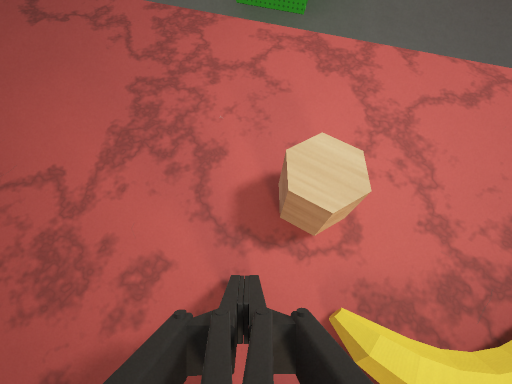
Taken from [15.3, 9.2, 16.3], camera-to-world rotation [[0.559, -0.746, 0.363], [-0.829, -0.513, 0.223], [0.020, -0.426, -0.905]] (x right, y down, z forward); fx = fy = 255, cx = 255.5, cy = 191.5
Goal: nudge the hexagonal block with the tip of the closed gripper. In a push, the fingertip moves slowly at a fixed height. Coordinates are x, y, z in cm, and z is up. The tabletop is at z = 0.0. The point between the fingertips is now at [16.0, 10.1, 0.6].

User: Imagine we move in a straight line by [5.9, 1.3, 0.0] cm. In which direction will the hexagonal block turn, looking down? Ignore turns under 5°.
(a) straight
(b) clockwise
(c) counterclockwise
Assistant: b

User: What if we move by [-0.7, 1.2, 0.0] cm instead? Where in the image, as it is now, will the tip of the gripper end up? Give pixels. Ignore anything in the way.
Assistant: [221, 289]
